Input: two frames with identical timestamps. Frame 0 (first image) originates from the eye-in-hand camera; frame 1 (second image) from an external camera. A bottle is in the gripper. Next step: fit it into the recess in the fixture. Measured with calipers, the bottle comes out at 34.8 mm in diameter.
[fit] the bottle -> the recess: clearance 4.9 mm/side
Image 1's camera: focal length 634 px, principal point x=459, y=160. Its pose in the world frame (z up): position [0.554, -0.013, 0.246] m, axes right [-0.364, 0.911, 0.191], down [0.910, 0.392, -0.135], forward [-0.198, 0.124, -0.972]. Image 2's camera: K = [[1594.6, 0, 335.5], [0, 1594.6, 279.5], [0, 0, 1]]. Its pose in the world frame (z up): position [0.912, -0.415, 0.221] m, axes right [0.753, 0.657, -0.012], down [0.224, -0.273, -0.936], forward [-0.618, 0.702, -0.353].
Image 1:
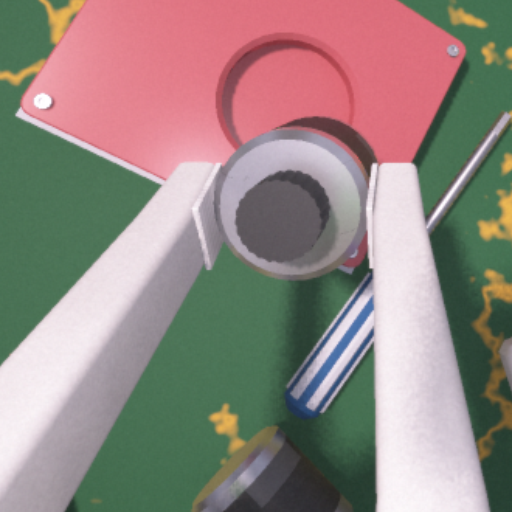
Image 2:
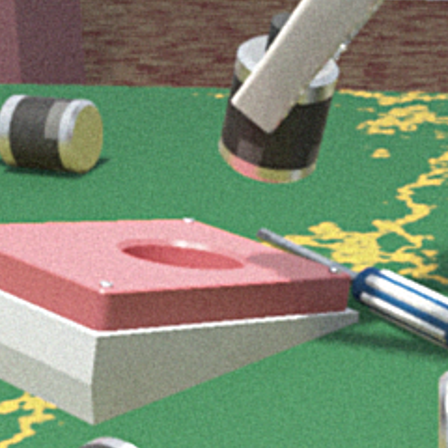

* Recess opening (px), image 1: x=291, y=103
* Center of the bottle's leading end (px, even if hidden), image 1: x=320, y=175
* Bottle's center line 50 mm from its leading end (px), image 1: x=281, y=218
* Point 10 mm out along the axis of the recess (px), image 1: x=295, y=99
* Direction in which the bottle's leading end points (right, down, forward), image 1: [-0.06, -0.15, 0.99]
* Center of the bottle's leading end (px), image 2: x=266, y=159
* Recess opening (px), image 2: x=183, y=253
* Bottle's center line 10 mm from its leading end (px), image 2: x=271, y=135
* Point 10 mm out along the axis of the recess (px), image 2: x=187, y=226
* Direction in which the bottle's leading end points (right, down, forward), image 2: [-0.22, 0.81, 0.54]
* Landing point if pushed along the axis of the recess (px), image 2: x=251, y=265
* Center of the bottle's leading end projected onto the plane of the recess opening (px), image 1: x=300, y=176
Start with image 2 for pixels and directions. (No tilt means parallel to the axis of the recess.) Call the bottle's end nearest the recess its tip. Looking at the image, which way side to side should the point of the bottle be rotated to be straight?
Right
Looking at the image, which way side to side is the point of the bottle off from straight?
Left
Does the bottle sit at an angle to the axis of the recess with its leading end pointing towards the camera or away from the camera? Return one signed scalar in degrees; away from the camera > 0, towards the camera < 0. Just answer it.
21
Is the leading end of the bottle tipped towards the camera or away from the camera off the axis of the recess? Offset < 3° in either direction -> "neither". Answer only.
Away
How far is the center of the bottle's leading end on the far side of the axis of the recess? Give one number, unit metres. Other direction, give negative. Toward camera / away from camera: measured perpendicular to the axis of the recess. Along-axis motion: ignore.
-0.005
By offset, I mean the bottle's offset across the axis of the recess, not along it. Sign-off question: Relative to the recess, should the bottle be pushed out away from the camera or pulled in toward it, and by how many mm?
Out away from the camera, 5 mm
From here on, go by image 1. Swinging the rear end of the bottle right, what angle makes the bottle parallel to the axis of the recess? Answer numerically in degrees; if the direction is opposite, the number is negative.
19
